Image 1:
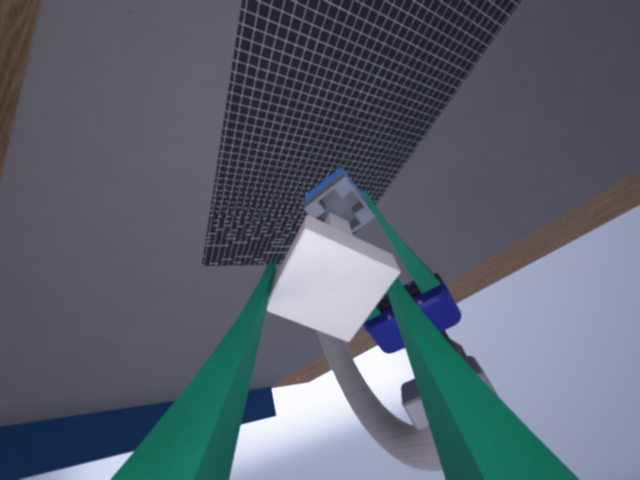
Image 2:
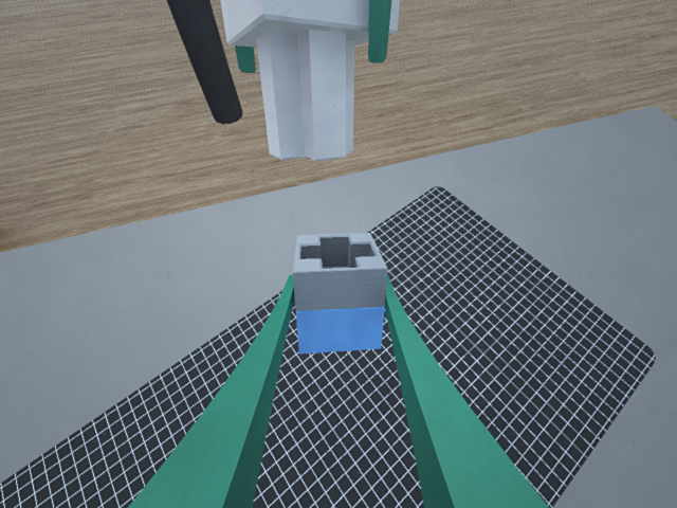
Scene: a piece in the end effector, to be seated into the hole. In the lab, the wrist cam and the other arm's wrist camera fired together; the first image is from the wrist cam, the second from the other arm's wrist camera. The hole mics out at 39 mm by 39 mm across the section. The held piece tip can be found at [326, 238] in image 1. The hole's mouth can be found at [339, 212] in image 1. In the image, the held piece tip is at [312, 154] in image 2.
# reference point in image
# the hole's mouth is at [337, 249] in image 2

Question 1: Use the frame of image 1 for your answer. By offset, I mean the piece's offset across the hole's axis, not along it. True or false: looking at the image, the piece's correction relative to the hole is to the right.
True

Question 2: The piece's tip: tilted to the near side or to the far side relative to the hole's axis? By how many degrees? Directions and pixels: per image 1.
near side, 1 deg

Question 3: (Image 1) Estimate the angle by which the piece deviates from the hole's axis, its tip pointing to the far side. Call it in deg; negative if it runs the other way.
-1

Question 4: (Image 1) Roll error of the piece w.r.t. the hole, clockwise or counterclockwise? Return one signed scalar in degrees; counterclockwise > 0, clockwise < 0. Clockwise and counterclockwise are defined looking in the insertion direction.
25

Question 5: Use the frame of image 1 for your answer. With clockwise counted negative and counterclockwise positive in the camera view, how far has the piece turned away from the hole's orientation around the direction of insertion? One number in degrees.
+25°

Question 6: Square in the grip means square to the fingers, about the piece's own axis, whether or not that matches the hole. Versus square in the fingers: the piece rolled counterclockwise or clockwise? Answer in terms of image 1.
clockwise
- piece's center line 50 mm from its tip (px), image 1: [328, 276]
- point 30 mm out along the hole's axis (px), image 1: [342, 225]
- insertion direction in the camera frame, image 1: [0.00, -0.41, 0.91]
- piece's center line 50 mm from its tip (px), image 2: [305, 22]
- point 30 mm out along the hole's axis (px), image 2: [336, 194]
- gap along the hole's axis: 48.1 mm
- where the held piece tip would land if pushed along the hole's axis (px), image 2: [315, 246]
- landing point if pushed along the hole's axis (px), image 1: [325, 216]
